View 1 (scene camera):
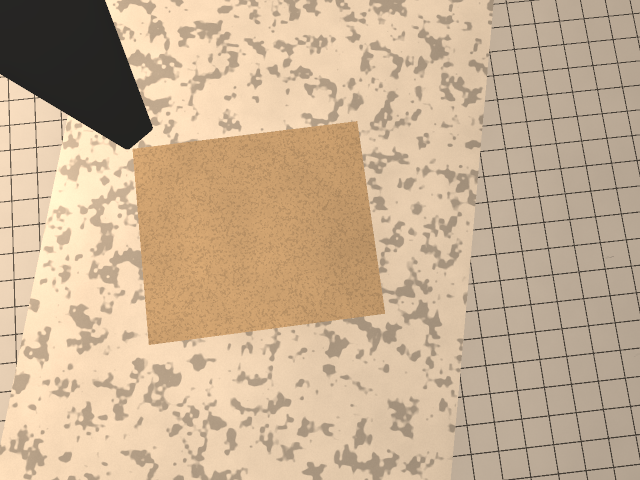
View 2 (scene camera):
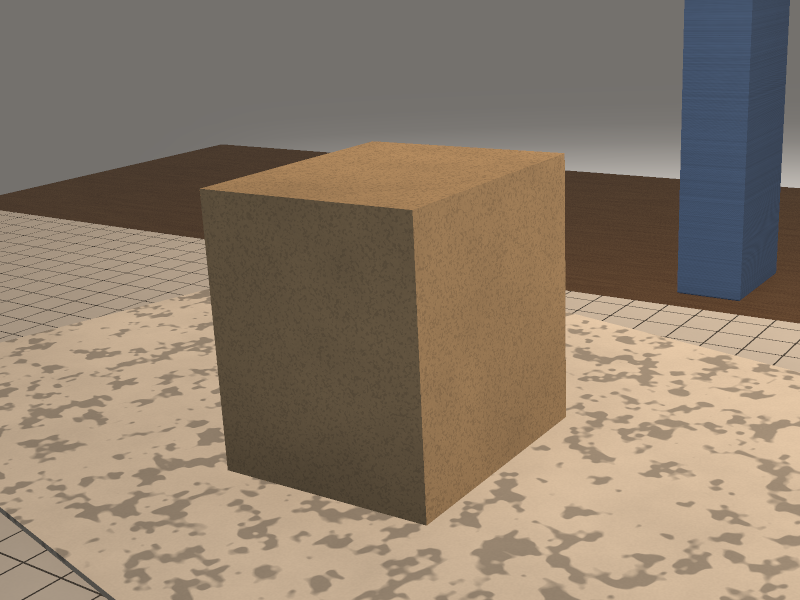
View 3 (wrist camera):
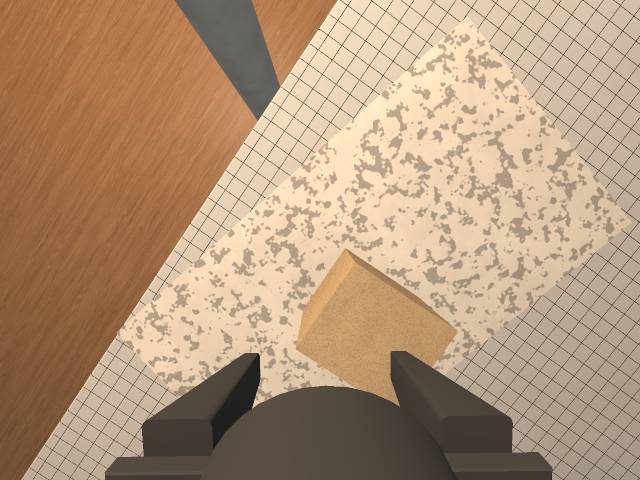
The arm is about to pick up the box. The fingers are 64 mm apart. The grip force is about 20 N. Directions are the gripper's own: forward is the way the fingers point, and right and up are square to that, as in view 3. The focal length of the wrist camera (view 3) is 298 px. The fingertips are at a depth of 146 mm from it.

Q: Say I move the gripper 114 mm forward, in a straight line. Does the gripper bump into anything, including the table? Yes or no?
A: Yes

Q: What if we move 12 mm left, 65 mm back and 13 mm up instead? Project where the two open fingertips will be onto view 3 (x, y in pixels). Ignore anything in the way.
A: (165, 442) and (400, 439)

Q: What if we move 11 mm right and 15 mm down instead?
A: (282, 394) and (411, 392)
